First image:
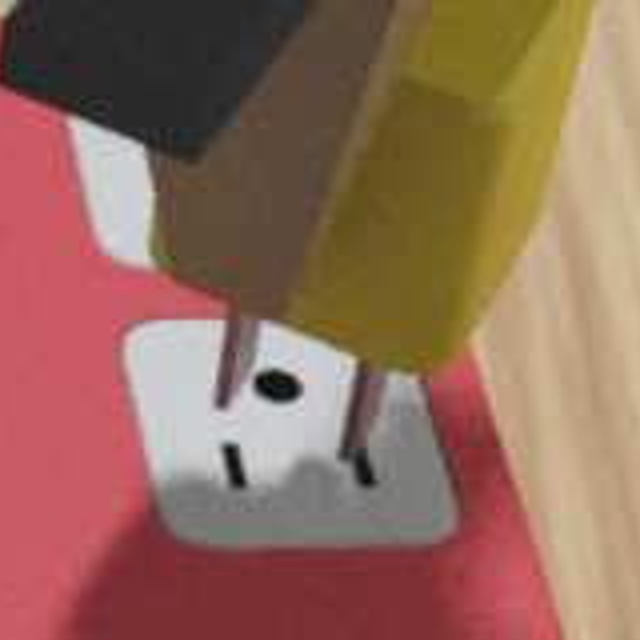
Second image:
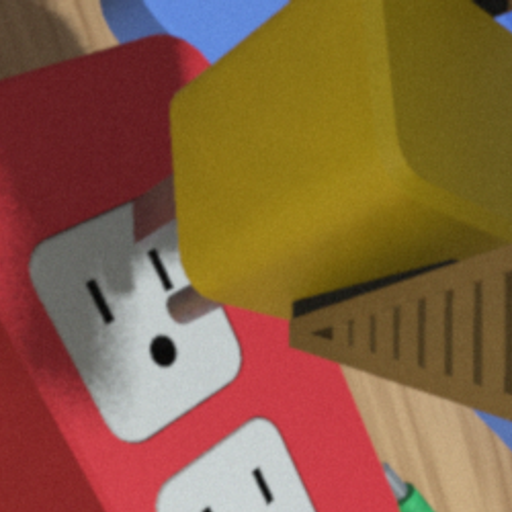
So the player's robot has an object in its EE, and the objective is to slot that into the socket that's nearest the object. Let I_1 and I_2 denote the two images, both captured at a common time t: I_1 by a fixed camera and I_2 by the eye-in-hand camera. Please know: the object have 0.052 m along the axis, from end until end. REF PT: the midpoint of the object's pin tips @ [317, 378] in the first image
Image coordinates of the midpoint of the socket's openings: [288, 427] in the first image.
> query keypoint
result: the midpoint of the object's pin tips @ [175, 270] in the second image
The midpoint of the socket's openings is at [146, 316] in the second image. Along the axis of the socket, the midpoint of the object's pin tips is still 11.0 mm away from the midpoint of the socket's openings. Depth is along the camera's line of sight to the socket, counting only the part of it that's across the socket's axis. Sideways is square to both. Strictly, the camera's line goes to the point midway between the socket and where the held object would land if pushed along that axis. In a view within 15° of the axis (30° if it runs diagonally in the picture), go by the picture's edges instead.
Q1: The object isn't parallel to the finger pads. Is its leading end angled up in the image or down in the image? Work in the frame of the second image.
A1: Down

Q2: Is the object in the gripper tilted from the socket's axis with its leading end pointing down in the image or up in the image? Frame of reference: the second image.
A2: Down

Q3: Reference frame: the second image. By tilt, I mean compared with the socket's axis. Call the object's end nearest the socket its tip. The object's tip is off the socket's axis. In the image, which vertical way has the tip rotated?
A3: Down

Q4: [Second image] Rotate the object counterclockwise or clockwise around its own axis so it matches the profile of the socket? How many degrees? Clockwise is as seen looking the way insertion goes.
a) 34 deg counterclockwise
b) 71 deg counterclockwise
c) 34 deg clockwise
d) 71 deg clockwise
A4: a

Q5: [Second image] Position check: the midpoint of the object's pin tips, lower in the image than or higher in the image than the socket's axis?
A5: Higher

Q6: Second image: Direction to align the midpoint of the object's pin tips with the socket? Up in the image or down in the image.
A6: Down

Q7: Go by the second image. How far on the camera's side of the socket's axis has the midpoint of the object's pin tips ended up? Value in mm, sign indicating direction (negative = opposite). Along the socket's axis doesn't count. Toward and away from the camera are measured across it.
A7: 0.5

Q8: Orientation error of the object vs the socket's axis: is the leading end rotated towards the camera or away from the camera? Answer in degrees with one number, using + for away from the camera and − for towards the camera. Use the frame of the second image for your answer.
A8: -4

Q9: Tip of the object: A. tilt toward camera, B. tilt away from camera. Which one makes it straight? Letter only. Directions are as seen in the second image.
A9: B
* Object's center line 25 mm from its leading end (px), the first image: [352, 190]
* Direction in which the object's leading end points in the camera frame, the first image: [-0.05, 0.51, 0.86]
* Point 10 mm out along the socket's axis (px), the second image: [185, 304]
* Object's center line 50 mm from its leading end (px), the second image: [458, 107]
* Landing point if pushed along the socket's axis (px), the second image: [132, 285]
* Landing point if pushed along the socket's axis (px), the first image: [296, 463]

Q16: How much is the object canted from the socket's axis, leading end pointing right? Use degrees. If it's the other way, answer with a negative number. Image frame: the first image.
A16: 2

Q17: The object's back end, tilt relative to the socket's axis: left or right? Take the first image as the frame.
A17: Left
